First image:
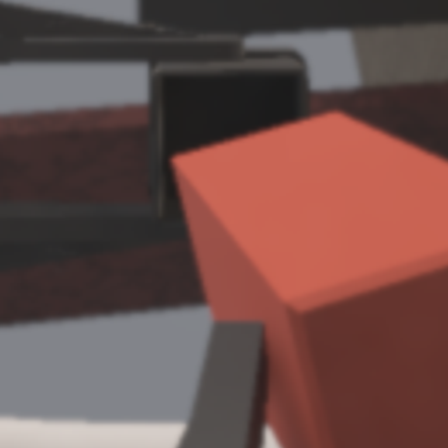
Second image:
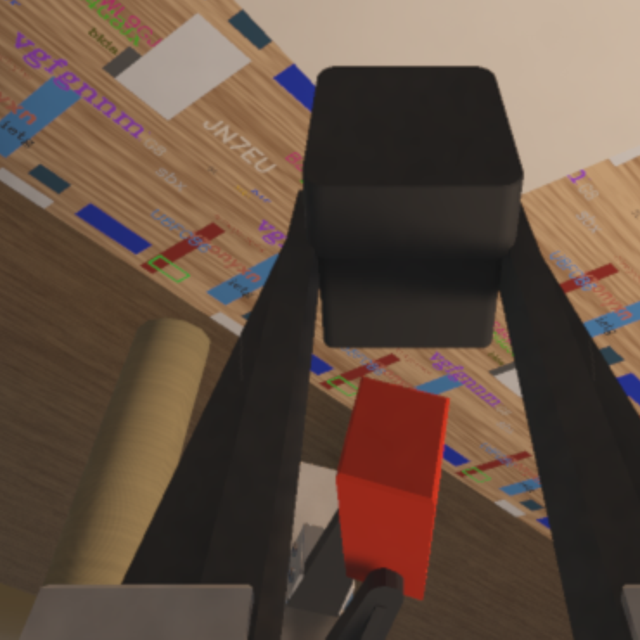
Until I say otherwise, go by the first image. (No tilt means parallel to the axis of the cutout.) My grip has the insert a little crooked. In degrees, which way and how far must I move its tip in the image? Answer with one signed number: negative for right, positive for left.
-8°
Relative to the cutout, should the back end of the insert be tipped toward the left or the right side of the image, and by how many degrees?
Toward the left side, 8 degrees
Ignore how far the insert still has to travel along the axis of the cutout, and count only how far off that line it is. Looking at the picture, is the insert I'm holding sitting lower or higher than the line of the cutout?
lower
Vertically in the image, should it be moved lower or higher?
Higher
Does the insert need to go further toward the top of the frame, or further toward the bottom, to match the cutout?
Further toward the top
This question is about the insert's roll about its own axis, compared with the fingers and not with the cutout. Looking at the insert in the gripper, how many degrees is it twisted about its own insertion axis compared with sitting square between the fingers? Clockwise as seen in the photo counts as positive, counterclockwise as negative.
-14°
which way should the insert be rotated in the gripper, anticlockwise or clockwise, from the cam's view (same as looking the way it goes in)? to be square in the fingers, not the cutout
clockwise
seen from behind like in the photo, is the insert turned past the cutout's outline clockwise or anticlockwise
anticlockwise
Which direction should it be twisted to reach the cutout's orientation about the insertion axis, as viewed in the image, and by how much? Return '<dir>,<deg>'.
clockwise,14
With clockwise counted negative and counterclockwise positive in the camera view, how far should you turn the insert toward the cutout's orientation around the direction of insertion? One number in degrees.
-14°
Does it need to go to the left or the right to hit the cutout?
left
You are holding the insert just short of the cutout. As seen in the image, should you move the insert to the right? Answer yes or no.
No
